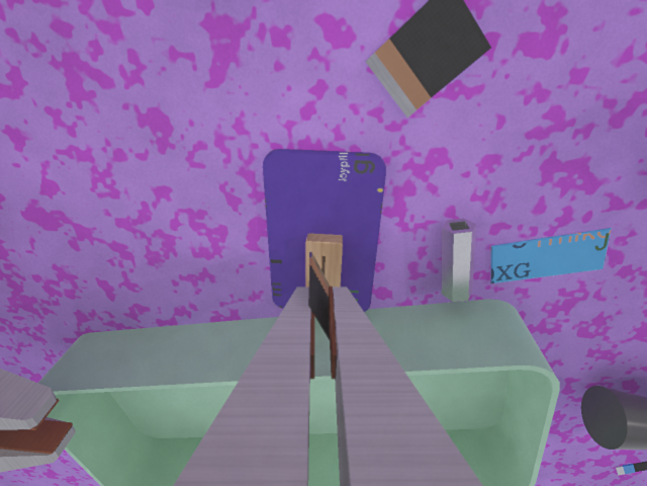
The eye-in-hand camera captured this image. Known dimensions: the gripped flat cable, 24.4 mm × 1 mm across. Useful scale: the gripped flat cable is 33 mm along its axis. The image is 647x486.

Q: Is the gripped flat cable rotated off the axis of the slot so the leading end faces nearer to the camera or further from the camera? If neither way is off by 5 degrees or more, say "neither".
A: neither
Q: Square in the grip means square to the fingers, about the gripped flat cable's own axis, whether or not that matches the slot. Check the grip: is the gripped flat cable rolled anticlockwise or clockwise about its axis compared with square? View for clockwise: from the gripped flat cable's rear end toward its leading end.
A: anticlockwise
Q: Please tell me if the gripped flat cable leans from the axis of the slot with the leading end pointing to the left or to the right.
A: left
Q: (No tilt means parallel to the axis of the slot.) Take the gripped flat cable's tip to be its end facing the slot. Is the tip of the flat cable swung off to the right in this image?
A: No.
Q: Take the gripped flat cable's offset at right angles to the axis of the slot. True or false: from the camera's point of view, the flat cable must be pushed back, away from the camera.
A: True
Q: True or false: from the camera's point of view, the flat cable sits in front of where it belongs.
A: True
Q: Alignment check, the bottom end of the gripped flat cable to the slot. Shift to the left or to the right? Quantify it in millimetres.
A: 0.6 mm right
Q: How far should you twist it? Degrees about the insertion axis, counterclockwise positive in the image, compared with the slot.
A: -25
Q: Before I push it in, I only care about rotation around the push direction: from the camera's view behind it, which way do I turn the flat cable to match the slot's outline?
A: Clockwise
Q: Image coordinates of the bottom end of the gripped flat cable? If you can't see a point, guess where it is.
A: (322, 273)
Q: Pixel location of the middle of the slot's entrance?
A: (323, 279)
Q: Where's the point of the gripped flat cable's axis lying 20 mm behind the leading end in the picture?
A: (323, 305)
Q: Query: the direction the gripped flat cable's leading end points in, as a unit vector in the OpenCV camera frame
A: [-0.02, -0.51, 0.86]
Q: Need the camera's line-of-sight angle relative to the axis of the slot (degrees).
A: 37
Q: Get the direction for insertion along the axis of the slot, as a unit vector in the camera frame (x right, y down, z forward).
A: [0.07, -0.52, 0.85]
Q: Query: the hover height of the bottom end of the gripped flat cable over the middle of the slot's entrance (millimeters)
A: 3.9
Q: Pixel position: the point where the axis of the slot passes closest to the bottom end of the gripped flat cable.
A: (322, 285)
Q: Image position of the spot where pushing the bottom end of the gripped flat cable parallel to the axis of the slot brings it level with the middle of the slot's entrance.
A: (323, 268)
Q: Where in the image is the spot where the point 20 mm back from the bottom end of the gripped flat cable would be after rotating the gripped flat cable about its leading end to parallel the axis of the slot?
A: (318, 305)
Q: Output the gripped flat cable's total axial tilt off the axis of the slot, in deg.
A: 5
